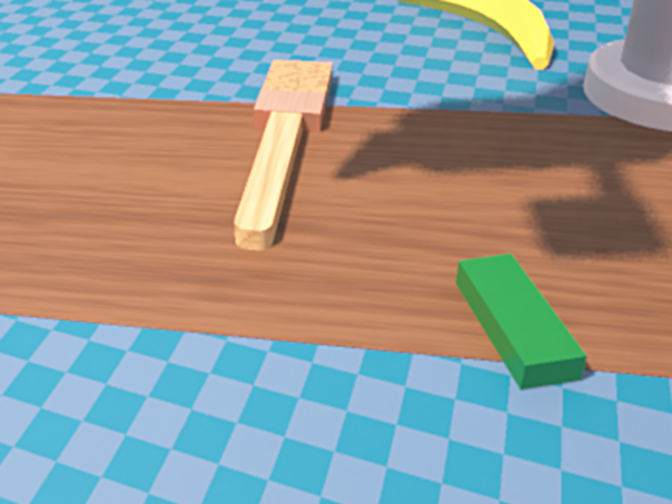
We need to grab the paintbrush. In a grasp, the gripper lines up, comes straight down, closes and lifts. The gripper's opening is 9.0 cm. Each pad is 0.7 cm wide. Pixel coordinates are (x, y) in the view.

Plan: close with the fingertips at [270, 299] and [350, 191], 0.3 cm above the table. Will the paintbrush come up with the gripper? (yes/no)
no
